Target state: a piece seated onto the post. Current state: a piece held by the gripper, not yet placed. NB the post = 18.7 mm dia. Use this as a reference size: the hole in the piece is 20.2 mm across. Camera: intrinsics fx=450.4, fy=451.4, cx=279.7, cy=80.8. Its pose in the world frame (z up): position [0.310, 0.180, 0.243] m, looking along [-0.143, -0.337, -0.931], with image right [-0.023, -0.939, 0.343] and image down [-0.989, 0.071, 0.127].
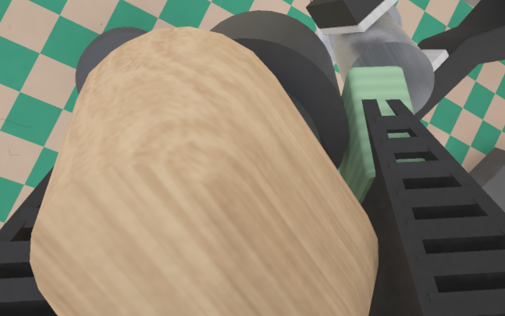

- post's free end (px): [390, 83]
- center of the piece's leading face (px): [262, 82]
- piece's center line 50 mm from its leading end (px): [220, 243]
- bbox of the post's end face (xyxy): [346, 42, 434, 122]
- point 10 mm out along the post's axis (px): [401, 104]
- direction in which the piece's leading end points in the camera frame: [0.04, -0.31, 0.95]
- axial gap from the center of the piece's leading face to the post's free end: 4 mm
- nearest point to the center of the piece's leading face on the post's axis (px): [394, 91]
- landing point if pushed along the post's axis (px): [262, 75]
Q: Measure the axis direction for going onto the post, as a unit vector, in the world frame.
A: [0.25, -0.34, -0.91]
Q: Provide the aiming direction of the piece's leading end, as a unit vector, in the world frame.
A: [0.17, -0.38, -0.91]
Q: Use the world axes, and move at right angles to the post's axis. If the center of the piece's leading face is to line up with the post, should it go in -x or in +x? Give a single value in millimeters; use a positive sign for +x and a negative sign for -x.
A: -2
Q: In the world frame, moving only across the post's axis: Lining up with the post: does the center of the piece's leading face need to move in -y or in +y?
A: -y
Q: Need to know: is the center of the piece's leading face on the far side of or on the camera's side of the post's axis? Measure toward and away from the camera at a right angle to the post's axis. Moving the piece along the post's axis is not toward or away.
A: camera's side
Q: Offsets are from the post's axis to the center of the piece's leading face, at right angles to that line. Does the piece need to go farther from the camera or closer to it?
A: Farther from the camera, by 9 mm.
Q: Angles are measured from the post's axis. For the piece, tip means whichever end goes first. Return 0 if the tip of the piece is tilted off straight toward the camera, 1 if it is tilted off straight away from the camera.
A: 1
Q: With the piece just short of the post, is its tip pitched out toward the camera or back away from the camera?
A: Back away from the camera
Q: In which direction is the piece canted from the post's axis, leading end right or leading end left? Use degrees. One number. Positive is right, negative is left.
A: 1.2
